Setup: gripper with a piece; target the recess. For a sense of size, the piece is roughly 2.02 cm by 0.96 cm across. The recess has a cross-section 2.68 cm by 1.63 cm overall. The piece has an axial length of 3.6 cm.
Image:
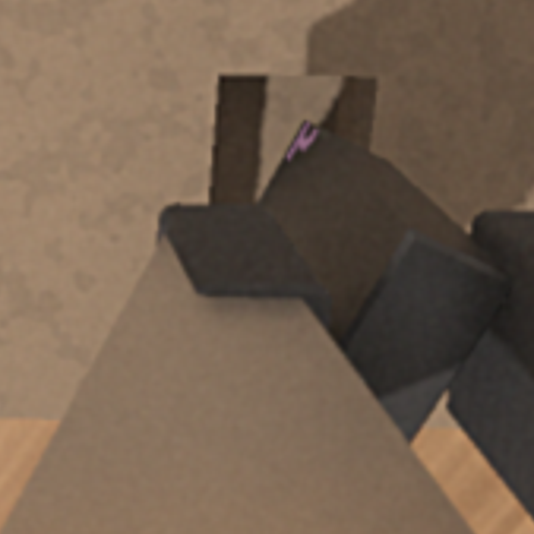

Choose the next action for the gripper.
Twist the piece 25° counterclockwise, as seen from its rear end. Then guide it straight in.
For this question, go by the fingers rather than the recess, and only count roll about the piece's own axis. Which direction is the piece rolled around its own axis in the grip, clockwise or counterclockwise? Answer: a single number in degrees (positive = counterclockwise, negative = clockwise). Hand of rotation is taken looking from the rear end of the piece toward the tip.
-25
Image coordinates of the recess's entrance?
[286, 203]
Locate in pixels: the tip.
[293, 227]
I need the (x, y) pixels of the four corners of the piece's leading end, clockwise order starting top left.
[305, 125], [380, 162], [282, 324], [209, 290]
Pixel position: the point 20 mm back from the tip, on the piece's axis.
[343, 296]
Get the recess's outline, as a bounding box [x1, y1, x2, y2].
[198, 73, 378, 325]
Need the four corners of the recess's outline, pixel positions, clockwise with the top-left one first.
[218, 73], [378, 77], [350, 325], [198, 322]
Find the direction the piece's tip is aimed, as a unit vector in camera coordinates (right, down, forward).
[0.00, -0.35, 0.94]
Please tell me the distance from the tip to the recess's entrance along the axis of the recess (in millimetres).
7
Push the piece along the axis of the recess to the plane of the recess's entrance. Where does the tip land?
[279, 209]
